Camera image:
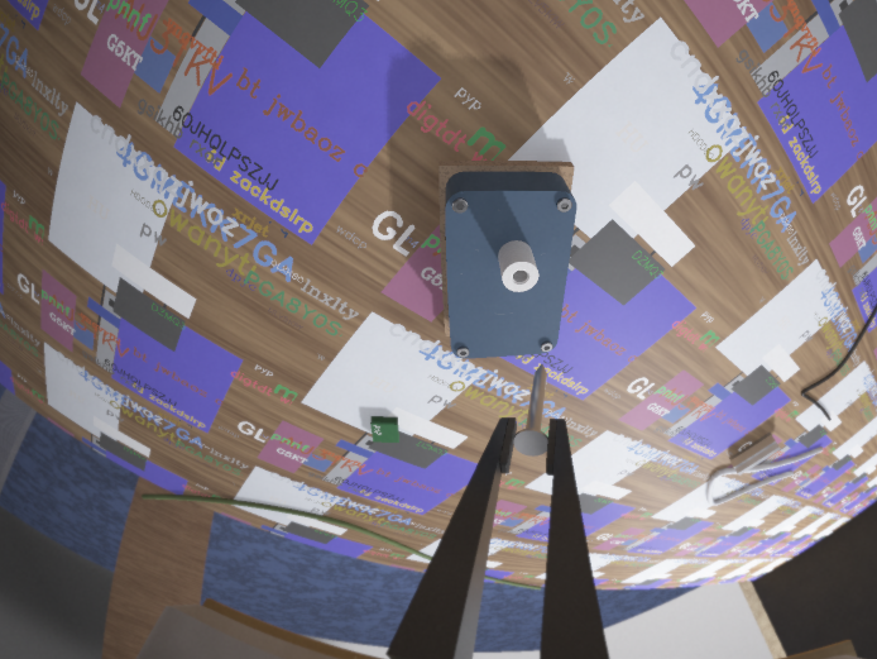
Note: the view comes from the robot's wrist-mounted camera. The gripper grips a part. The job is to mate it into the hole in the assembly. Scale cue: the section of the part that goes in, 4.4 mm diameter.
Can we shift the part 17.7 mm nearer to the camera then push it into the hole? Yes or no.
No. Swing the part's back end 12° to the right and 17° further from the camera, pivoting on its tip. Then make that move, and slide it straight in.

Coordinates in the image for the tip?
[542, 364]

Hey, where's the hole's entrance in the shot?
[520, 277]

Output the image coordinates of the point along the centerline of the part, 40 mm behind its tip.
[531, 440]

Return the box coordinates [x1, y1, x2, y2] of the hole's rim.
[513, 270, 528, 283]

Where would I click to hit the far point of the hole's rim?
[522, 282]

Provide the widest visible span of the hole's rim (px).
15 px

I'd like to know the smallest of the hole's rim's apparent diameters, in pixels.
12 px

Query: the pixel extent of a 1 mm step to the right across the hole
2.7

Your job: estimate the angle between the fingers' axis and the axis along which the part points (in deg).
0°

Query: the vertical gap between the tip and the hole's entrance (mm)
29.0 mm

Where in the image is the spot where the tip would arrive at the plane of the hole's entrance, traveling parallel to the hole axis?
[528, 312]
